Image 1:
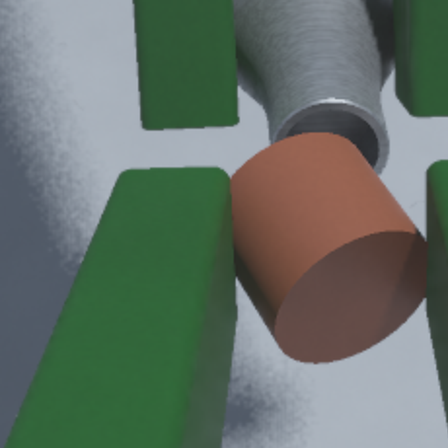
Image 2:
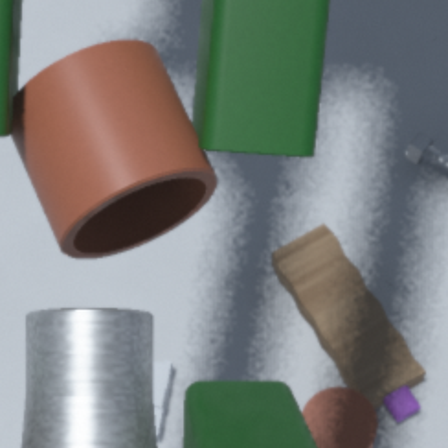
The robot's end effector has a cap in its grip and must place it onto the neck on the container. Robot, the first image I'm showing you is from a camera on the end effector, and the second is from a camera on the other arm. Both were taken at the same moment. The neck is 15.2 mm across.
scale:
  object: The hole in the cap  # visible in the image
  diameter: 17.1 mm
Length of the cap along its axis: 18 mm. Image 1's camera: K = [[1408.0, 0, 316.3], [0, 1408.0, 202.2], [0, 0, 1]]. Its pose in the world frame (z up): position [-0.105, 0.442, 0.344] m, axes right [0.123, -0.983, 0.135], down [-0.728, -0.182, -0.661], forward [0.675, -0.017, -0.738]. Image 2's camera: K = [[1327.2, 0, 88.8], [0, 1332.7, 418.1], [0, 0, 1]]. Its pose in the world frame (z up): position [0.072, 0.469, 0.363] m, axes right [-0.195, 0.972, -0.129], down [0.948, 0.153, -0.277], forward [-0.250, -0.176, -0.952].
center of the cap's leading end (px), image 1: (287, 198)
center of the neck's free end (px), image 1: (330, 152)
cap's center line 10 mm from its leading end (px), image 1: (326, 254)
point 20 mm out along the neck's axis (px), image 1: (344, 242)
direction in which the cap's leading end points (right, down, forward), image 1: [-0.45, -0.64, 0.62]
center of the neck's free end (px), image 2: (89, 313)
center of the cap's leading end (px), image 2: (139, 217)
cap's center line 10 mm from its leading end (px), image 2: (107, 144)
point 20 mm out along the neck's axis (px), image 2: (89, 145)
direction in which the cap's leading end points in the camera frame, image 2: [0.38, 0.90, -0.22]
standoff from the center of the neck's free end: 11 mm
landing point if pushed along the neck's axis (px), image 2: (140, 313)
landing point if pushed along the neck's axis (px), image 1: (283, 148)

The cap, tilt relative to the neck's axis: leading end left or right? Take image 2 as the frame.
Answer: right

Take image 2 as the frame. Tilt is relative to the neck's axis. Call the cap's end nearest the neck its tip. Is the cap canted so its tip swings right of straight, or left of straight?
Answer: Right

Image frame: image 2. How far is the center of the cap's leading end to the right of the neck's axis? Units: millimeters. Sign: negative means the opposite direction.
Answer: 6

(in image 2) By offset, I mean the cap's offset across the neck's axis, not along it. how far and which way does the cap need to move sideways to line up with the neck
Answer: 6 mm left

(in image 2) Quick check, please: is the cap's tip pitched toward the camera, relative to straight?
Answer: Yes

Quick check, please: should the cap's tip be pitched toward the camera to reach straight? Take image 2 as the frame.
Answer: No
